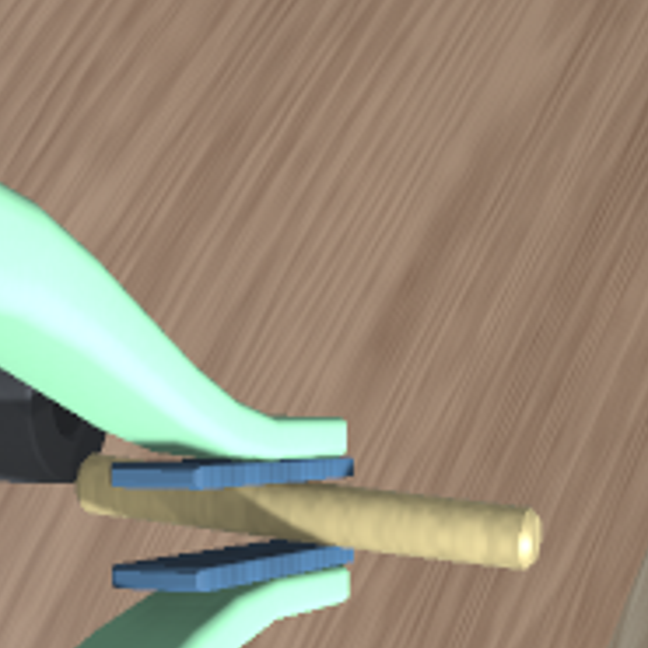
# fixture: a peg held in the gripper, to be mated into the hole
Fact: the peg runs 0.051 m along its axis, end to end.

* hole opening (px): (71, 404)
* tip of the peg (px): (85, 482)
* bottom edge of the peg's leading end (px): (83, 503)
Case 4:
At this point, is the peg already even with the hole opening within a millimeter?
yes
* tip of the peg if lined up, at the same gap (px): (75, 404)
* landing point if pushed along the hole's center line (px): (82, 482)
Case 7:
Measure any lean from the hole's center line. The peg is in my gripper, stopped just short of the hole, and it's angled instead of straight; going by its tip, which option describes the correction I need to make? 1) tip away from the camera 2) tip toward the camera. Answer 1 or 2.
1
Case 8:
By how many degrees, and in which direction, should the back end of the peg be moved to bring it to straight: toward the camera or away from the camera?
4°, toward the camera
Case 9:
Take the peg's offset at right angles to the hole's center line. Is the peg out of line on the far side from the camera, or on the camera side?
On the far side from the camera, 2.3 mm.
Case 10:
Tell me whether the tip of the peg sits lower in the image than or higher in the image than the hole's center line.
lower
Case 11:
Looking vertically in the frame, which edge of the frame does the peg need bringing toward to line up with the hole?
The top edge
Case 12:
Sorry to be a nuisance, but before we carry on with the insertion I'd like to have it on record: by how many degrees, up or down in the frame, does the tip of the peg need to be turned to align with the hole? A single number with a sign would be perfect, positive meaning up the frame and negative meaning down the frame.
-5°
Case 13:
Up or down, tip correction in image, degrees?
Down 5°
